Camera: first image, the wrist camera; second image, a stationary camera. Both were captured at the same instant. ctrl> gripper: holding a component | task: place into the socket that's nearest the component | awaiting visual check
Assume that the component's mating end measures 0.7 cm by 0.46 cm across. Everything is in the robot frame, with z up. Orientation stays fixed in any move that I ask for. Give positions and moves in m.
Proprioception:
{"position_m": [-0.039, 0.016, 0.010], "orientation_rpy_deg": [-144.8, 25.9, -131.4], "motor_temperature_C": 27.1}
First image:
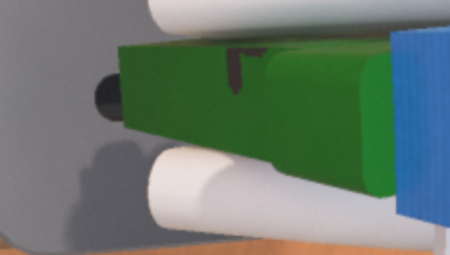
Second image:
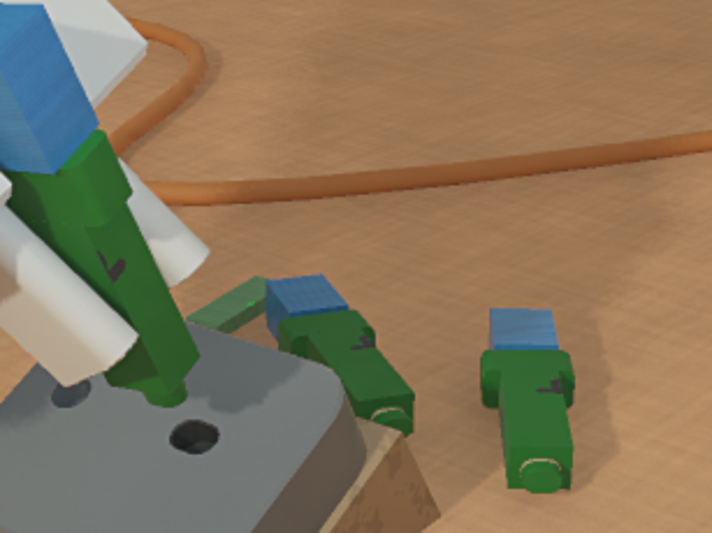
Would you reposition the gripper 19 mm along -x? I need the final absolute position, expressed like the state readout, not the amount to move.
[-0.058, 0.016, 0.010]
